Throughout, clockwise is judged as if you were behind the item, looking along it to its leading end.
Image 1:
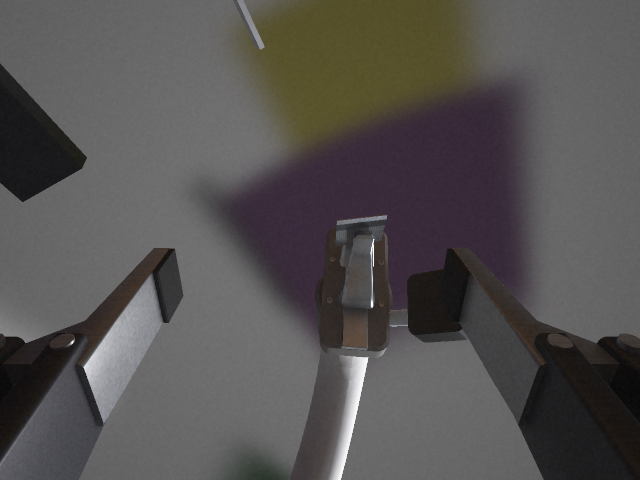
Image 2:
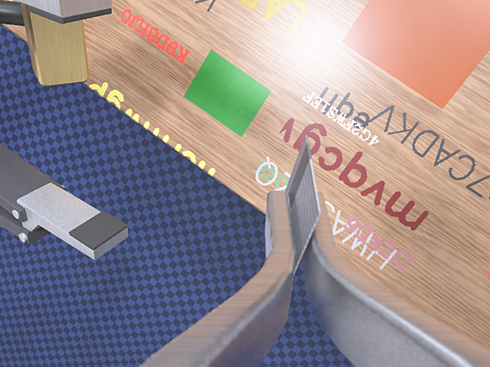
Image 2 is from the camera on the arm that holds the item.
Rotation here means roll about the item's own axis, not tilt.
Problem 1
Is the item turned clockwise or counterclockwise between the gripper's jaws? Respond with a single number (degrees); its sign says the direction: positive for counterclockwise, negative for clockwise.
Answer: -12
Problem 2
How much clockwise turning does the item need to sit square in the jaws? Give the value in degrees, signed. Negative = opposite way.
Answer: -12
